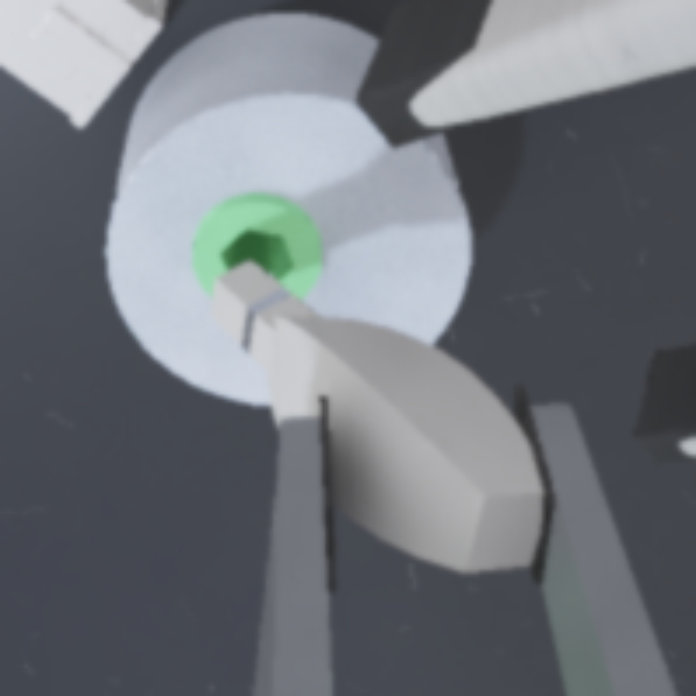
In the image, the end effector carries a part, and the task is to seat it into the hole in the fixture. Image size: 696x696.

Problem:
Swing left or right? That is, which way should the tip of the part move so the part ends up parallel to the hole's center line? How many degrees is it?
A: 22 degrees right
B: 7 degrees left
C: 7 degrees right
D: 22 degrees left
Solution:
A
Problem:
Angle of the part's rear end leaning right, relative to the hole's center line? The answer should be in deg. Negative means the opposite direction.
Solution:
+22
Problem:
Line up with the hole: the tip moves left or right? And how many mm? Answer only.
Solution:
2.2 mm right
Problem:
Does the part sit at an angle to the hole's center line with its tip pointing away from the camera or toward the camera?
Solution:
Away
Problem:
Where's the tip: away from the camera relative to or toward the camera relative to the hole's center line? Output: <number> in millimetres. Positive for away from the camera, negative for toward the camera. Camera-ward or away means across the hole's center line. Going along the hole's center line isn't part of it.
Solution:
-0.3
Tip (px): (242, 296)
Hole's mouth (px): (257, 260)
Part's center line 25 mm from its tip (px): (311, 357)
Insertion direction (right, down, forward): [-0.03, -0.65, 0.76]
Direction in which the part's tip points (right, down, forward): [-0.41, -0.41, 0.81]
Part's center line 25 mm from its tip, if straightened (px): (240, 400)
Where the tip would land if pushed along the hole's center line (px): (243, 258)
